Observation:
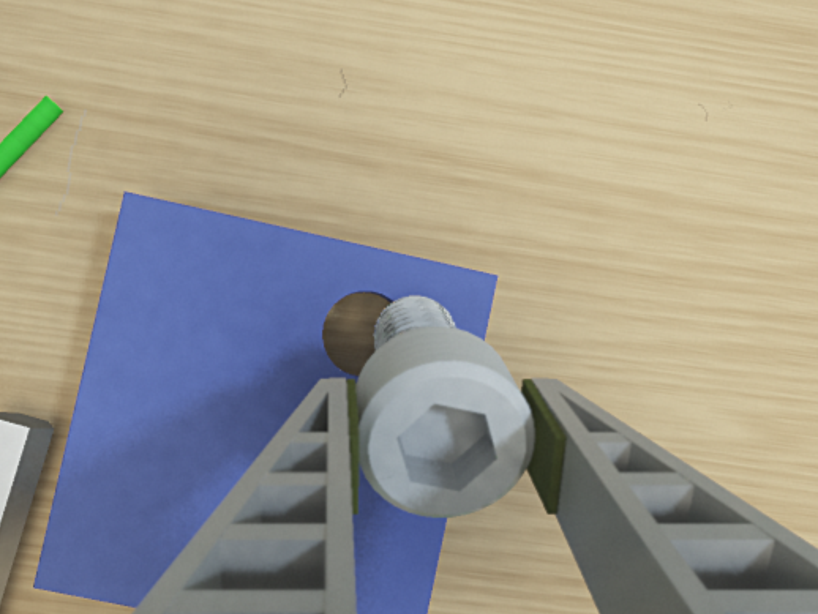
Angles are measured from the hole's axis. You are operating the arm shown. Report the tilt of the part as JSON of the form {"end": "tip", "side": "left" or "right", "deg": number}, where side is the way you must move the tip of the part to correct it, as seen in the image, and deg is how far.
{"end": "tip", "side": "left", "deg": 3.1}

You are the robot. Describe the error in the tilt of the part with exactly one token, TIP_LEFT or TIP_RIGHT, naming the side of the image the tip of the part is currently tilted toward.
TIP_RIGHT

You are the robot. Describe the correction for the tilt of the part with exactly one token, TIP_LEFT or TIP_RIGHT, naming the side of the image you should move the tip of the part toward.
TIP_LEFT

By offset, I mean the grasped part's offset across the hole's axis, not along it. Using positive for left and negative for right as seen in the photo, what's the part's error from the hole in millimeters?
-9 mm

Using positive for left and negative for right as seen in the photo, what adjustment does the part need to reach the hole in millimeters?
+9 mm

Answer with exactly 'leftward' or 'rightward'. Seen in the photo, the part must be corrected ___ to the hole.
leftward

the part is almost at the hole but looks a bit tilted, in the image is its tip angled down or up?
its tip is angled up.

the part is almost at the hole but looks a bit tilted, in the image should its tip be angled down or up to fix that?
its tip should be angled down.

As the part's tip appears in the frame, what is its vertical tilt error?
Tip tilted up
